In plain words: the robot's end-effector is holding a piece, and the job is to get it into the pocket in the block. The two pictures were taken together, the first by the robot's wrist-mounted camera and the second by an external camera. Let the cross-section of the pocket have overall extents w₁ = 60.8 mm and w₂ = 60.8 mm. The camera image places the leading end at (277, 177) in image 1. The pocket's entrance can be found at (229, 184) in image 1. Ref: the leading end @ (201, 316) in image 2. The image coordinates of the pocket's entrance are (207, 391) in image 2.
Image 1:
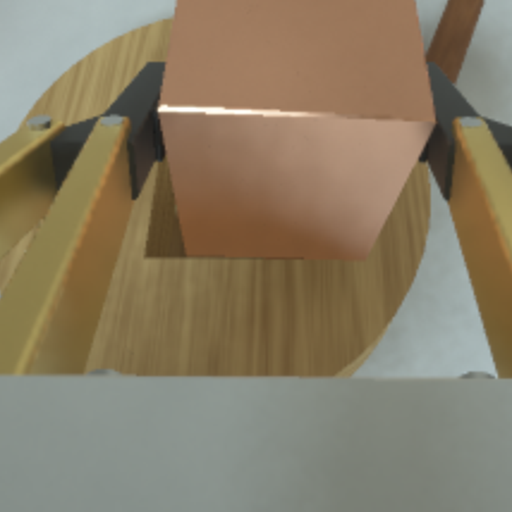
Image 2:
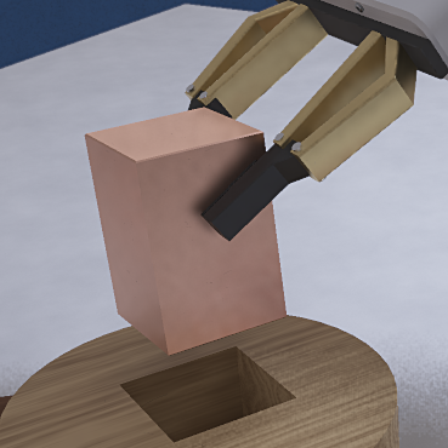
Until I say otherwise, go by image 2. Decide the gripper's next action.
Tilt the piece's top 3° to the near side, pivoting on its leading end. Shift the piece 2 mm left and 23 mm to the near side. Then slide it straight in.
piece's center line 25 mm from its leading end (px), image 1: (282, 143)
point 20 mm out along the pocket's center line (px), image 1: (225, 162)
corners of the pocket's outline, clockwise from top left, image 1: (164, 120), (303, 121), (304, 259), (143, 258)
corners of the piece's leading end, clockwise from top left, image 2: (119, 315), (229, 281), (285, 317), (169, 355)
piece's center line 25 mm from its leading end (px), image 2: (193, 267)
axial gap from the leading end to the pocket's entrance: 28 mm
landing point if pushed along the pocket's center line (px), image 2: (207, 367)
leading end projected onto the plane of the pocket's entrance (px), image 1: (278, 208)
